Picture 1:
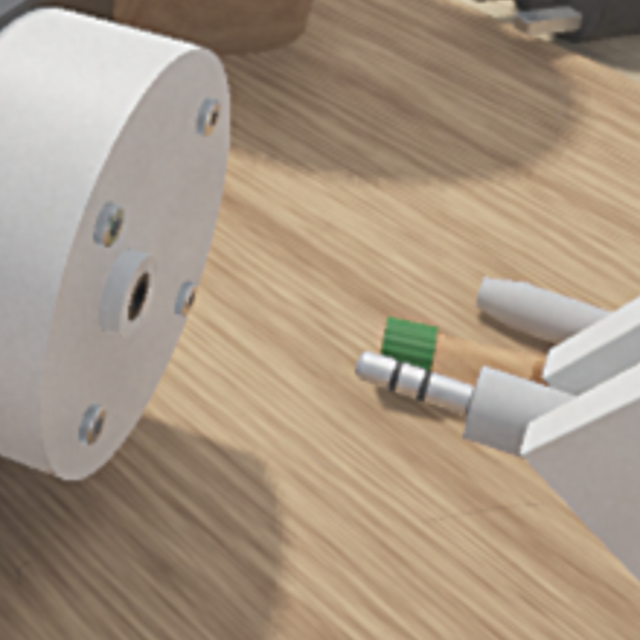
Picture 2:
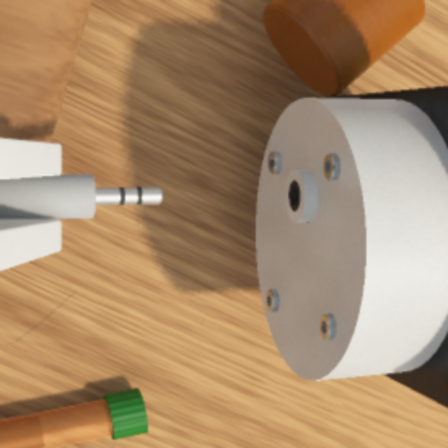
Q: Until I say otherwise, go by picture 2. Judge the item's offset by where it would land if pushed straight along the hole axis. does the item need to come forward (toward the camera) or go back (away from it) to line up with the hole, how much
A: back, 1.3 mm
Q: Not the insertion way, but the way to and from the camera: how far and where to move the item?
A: 1.3 mm farther from the camera
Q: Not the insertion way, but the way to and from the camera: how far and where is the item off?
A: 1.3 mm too close to the camera
